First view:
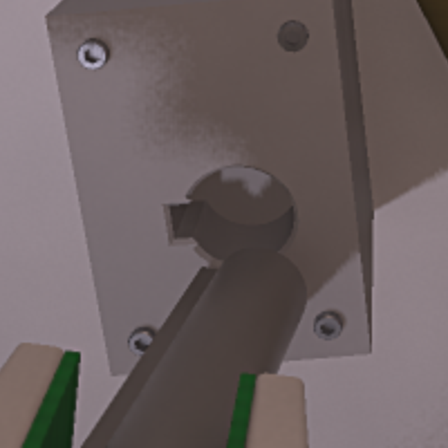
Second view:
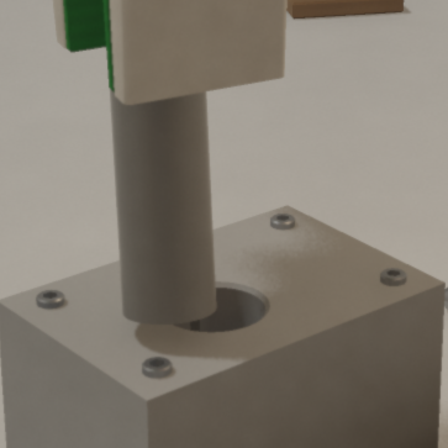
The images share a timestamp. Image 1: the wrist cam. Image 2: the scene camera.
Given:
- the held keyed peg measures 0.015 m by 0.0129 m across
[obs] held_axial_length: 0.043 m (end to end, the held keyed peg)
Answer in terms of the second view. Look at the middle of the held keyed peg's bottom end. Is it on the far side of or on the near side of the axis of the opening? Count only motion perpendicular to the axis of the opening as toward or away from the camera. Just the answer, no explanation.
Near side

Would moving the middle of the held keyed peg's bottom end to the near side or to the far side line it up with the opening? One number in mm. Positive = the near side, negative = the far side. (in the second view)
-7.1

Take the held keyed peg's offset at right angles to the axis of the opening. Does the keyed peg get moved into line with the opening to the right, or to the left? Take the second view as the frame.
right

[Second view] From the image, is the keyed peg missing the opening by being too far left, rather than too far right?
Yes

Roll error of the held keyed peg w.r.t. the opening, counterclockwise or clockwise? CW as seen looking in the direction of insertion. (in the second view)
Clockwise

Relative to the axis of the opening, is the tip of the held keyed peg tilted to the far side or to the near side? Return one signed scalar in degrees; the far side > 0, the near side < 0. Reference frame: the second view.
-10

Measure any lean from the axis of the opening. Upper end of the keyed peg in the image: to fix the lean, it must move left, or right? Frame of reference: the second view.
right

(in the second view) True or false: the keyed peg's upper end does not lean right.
true

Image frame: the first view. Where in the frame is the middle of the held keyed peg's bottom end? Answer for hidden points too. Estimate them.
(260, 291)

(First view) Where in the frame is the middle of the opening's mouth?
(239, 218)

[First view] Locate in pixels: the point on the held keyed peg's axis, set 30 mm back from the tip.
(180, 443)

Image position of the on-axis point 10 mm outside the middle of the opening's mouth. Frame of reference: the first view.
(228, 260)

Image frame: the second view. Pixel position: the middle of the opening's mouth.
(214, 306)

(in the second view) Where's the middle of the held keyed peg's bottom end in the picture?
(169, 310)

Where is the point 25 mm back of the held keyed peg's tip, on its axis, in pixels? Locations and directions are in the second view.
(160, 133)

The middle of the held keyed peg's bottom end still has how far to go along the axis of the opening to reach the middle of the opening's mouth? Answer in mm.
3.3 mm

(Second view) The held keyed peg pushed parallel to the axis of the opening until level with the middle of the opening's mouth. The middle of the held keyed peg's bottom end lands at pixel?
(170, 330)

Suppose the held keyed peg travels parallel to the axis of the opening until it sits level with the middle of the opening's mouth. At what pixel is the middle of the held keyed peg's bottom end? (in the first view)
(263, 277)

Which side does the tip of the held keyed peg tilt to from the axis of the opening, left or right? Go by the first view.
Right
